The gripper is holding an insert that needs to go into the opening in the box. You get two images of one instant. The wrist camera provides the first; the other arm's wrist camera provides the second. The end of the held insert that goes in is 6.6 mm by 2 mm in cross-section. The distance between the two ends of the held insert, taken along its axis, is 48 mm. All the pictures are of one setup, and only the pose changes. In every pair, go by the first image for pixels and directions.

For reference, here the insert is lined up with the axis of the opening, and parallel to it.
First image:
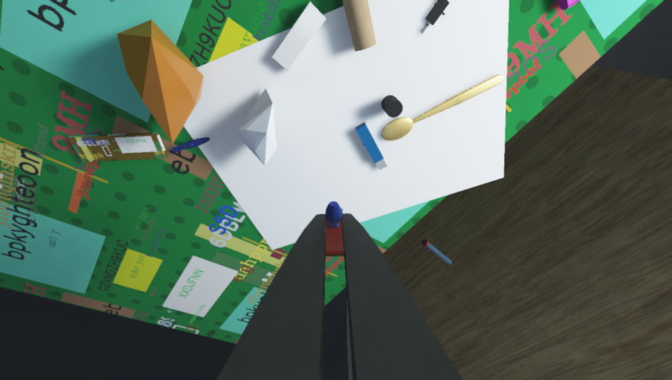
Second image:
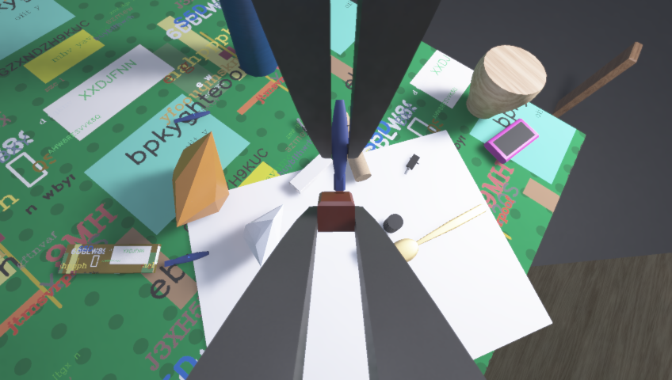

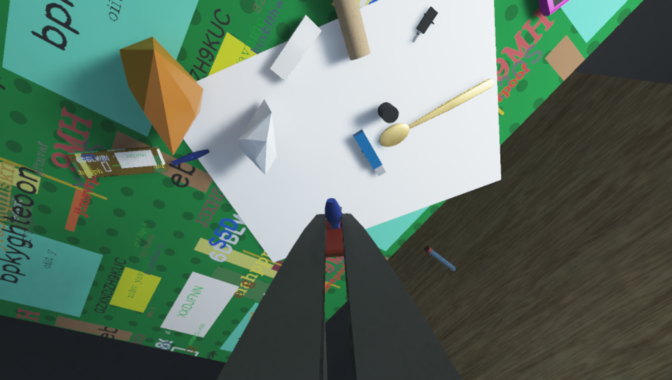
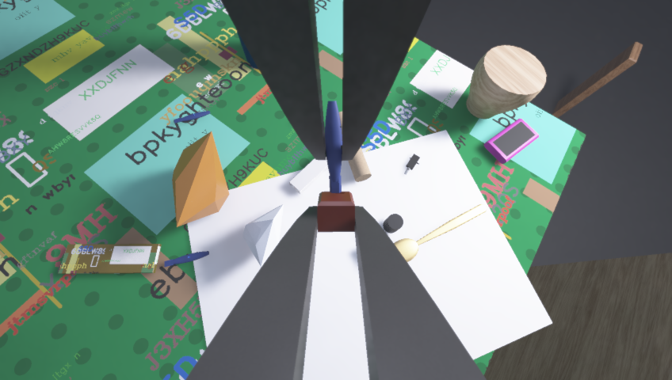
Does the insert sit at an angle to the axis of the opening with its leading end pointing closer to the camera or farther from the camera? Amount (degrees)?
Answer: 0°

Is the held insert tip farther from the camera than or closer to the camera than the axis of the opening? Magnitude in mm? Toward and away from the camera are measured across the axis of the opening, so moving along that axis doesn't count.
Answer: 1.7 mm closer

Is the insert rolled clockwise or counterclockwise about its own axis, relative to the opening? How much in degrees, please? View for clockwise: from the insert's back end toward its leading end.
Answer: 2° clockwise

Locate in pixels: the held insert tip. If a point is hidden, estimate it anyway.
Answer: (335, 227)

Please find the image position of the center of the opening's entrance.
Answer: (338, 225)

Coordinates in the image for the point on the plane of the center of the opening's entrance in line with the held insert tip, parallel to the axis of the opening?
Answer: (335, 227)

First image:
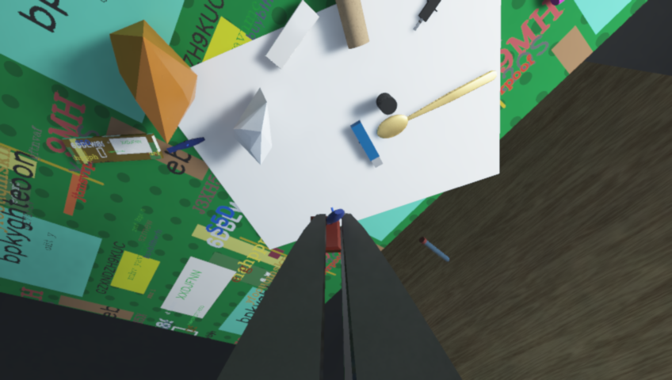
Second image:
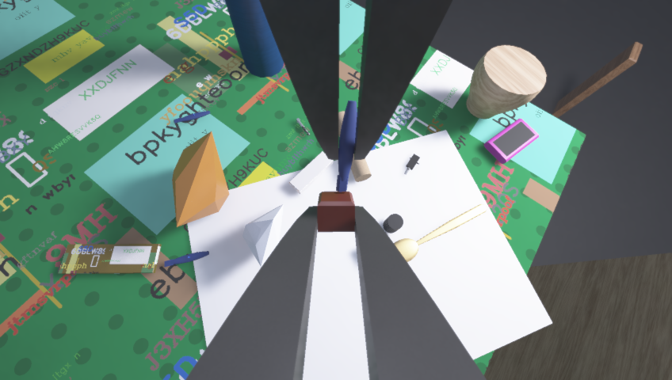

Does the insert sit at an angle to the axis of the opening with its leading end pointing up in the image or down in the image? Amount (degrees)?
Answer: 7° up

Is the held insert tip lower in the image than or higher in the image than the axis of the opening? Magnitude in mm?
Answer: 0.2 mm higher

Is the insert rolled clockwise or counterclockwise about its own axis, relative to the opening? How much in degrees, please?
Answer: 16° counterclockwise

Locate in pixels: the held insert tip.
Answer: (330, 222)

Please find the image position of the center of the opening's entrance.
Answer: (328, 222)

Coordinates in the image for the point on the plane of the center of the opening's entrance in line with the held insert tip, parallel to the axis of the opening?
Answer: (330, 222)

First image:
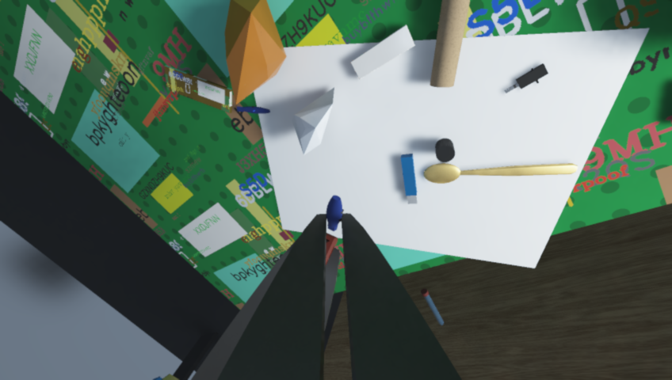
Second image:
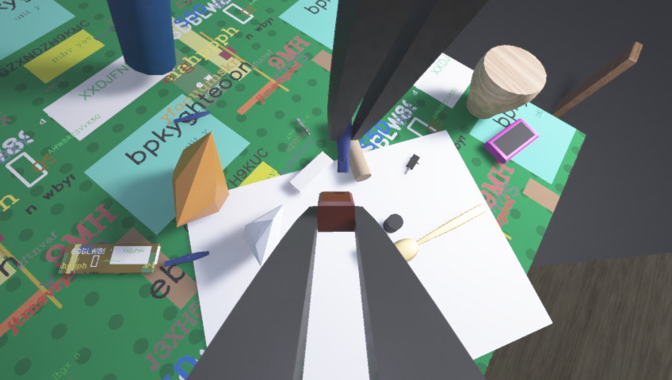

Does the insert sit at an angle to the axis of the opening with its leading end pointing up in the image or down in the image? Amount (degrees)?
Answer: 6° down

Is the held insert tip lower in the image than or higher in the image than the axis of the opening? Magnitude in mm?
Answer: 5.2 mm higher

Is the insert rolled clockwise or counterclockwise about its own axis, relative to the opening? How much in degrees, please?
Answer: 1° clockwise

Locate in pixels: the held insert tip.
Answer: (331, 228)

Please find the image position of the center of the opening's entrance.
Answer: (324, 239)

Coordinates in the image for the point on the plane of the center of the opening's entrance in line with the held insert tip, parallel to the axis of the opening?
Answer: (331, 232)
